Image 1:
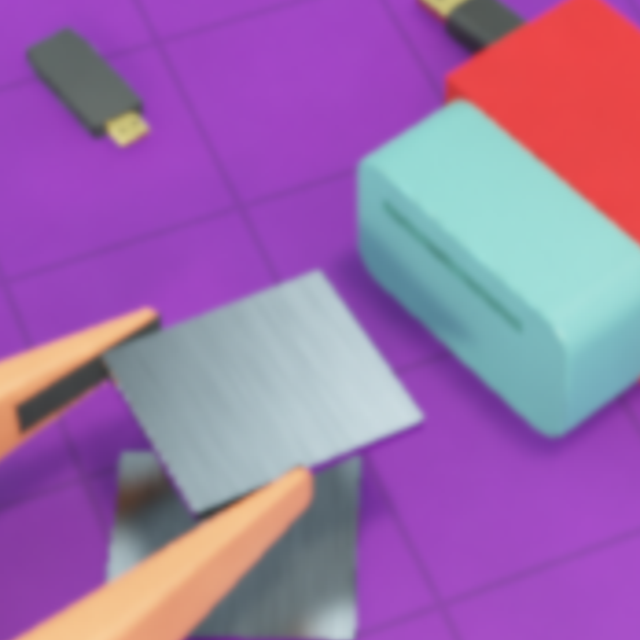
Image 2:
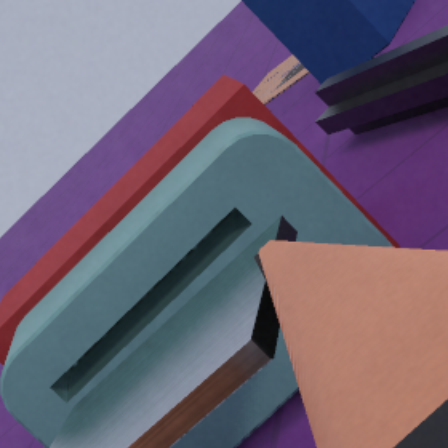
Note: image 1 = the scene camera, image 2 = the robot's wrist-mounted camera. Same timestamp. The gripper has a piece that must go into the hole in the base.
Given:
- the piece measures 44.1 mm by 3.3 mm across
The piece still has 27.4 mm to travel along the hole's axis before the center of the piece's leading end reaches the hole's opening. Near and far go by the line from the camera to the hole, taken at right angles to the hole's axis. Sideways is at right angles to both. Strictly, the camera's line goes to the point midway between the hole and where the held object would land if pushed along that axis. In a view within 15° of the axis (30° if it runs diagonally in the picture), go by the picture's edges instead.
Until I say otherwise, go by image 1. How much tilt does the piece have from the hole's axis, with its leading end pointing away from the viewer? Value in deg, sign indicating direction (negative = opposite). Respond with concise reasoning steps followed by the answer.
If it were straight, the piece would be seen about 67° from end-on
It's seen about 69° from end-on
Its back end leans 69 - 67 = 2° away from the viewer, so its leading end points toward the viewer
Answer: -2

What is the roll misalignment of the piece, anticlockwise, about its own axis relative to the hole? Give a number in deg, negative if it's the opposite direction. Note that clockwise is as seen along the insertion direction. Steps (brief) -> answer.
Across its leading end, its midline runs from (319, 275) to (423, 423)
Matched to the hole, that would run from (319, 274) to (423, 424)
So it's rolled about 1° anticlockwise
Answer: 1

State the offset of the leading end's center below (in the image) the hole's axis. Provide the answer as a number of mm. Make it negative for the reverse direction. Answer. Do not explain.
4.9

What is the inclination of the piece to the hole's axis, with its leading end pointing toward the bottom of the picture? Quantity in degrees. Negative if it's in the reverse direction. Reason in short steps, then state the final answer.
Leading end at (370, 347)
50 mm back along its center line: (151, 434)
If it were straight, that would be at (177, 479)
The difference has a component of 51.8 px toward the top of the picture
At about 5.04 px/mm, that's 51.8 / 5.04 = 10.3 mm
Its back end leans asin(10.3 / 50) = 12° that way, so its leading end points toward the bottom of the picture
Answer: 12

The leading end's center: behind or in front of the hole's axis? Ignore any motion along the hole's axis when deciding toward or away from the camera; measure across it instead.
in front

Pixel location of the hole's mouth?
(450, 264)

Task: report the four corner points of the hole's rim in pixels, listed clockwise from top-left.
(381, 196), (522, 323), (521, 335), (381, 208)

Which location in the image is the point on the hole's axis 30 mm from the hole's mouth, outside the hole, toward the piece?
(342, 337)

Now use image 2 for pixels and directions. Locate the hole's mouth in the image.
(149, 307)

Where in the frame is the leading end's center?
(180, 322)

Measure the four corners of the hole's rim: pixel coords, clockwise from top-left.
(49, 387), (235, 206), (252, 223), (66, 403)

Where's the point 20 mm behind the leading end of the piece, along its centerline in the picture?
(159, 371)

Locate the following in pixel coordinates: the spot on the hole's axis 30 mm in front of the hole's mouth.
(154, 355)

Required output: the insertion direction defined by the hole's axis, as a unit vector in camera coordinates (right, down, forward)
[0.01, -0.24, 0.97]

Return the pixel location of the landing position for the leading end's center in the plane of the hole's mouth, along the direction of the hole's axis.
(172, 282)

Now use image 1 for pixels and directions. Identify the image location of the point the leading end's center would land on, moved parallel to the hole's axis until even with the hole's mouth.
(468, 280)
